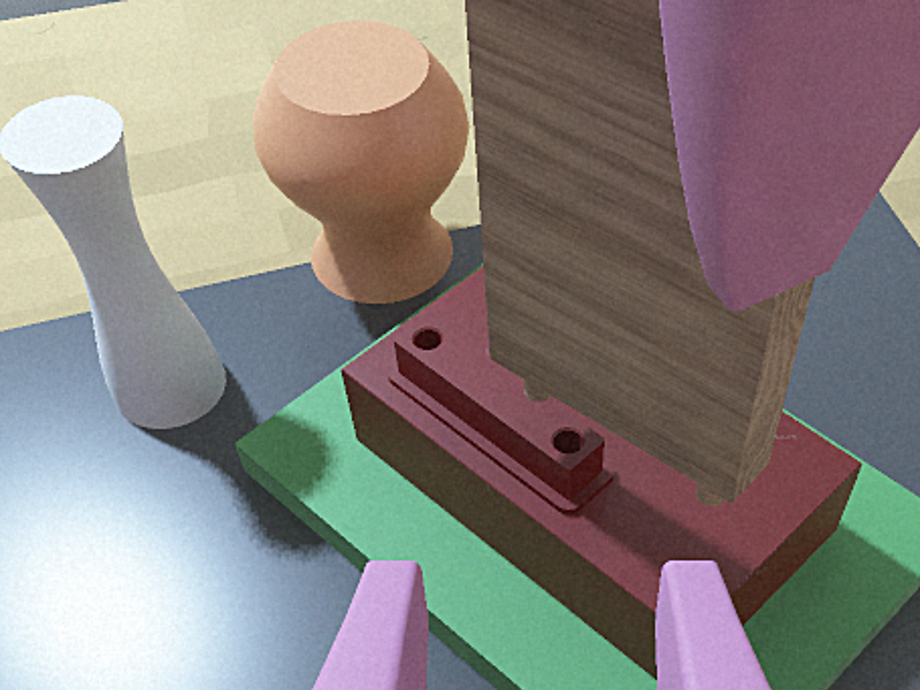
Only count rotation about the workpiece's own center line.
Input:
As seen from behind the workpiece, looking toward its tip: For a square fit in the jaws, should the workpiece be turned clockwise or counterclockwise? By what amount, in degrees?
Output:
22.2° clockwise

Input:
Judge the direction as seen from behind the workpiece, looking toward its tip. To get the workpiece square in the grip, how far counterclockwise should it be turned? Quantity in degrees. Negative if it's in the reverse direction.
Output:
-22.2

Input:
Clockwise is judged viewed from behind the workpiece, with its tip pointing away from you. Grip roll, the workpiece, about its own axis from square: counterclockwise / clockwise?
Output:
counterclockwise
